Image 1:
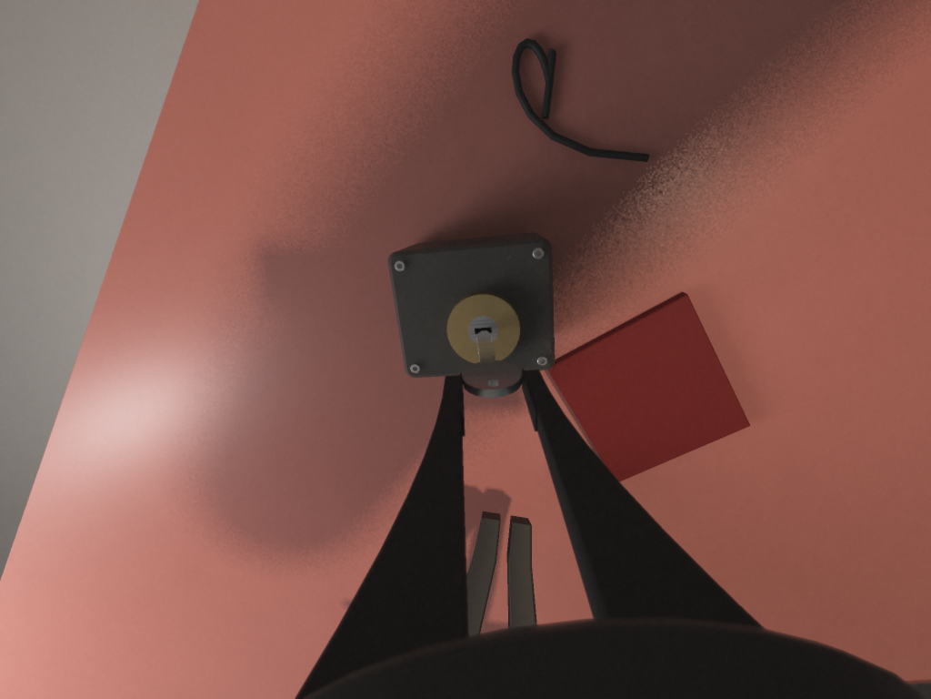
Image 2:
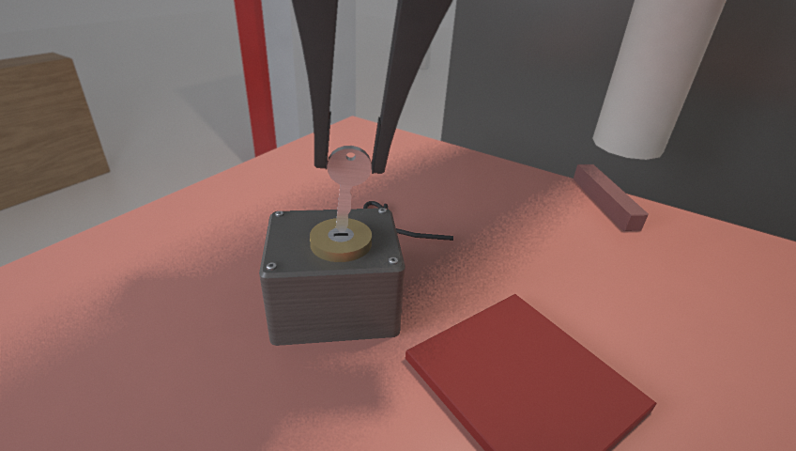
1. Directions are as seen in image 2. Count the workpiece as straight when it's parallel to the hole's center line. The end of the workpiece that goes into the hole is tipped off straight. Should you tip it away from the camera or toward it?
toward

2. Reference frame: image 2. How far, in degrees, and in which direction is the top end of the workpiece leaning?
6° to the right

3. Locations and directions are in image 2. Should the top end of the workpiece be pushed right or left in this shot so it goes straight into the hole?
Left.
